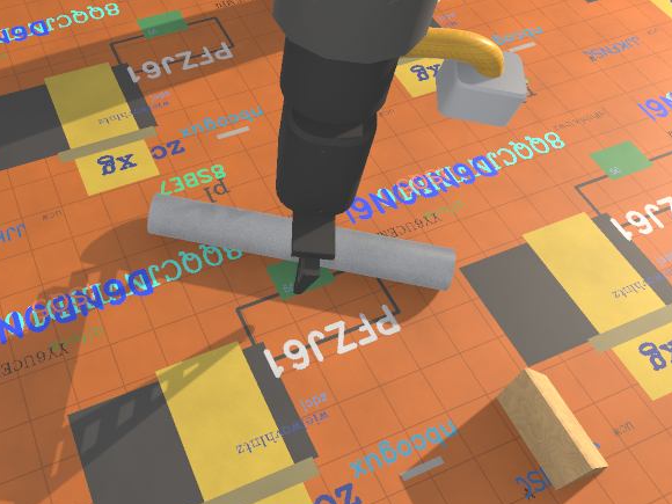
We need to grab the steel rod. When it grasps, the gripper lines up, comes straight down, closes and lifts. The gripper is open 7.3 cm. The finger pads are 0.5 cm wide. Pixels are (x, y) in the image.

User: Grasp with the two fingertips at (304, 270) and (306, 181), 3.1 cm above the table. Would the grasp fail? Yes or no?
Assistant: Yes
